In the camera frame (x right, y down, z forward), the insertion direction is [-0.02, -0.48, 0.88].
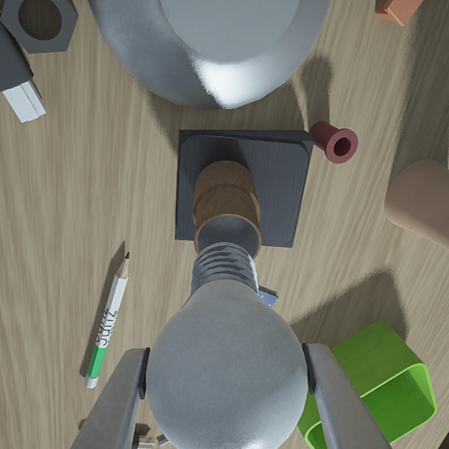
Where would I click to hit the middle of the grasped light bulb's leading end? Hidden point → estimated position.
(223,267)
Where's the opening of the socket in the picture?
(227,243)
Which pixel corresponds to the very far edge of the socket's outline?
(228,268)
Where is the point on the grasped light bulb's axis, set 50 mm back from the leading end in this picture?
(226,360)
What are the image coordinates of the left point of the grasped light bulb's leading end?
(195,268)
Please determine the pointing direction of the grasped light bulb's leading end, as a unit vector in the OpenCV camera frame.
[-0.02, -0.48, 0.88]
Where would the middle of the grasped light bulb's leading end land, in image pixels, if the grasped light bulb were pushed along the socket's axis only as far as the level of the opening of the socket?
(223,248)
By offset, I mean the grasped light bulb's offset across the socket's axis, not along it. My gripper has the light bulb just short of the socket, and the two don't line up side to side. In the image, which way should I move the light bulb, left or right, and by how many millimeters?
Right, 2.0 mm
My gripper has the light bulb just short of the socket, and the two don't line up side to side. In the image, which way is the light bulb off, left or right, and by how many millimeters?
Left, 2.0 mm
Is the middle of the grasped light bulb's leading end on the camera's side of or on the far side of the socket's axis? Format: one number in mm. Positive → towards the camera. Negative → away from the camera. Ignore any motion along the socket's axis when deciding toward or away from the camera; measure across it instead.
-2.8
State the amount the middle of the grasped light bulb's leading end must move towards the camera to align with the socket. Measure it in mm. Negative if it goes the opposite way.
2.8
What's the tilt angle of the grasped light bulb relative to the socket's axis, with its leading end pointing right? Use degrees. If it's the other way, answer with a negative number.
0
